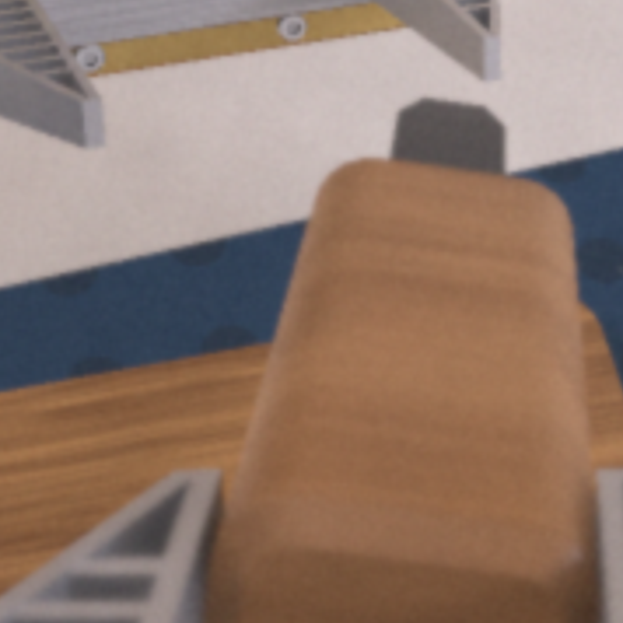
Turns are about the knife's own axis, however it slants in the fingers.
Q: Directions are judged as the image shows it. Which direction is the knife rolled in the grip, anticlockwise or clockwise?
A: Clockwise
